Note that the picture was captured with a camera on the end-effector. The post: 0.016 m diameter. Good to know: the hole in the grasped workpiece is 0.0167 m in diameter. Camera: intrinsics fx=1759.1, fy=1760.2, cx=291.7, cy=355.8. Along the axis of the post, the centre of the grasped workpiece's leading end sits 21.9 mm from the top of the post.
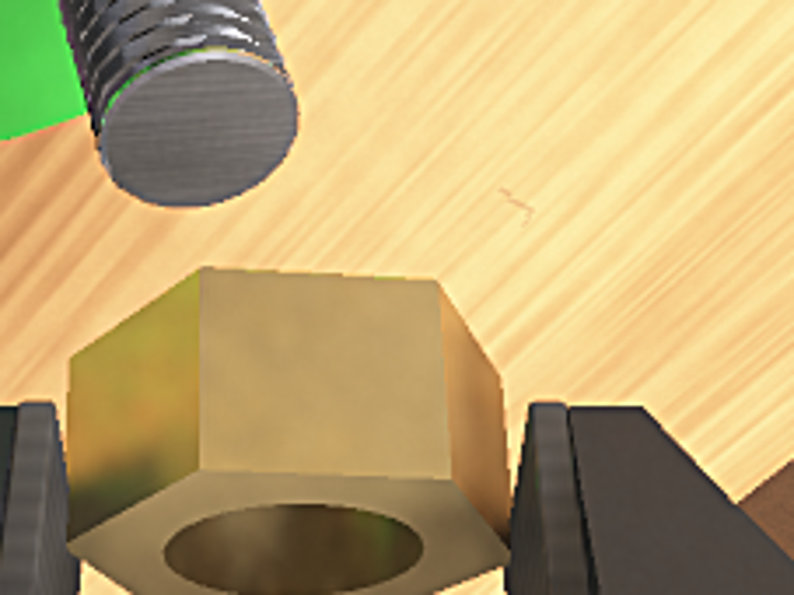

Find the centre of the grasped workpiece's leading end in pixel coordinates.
[289, 364]
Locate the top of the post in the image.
[201, 137]
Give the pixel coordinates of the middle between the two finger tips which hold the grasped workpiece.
[292, 484]
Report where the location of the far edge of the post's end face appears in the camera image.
[223, 202]
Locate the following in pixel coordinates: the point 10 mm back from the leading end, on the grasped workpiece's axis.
[292, 501]
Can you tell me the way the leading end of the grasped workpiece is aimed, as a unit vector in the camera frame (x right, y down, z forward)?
[-0.02, -0.89, 0.46]
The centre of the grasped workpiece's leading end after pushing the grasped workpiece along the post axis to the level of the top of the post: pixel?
[218, 150]
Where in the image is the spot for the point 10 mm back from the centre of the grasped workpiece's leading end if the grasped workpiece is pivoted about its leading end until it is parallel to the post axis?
[326, 479]
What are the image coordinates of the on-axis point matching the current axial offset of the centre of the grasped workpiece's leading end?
[271, 351]
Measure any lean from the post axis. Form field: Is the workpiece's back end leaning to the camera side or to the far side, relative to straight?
The back end leans 11° to the far side.
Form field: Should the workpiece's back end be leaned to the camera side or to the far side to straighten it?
The back end should be leaned 11° to the camera side.
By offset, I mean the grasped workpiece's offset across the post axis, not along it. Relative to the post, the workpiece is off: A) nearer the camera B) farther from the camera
B
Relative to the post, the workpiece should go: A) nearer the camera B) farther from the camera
A
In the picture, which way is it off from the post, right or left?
right
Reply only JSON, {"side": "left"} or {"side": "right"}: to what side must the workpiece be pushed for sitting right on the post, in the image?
{"side": "left"}
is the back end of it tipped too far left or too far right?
left
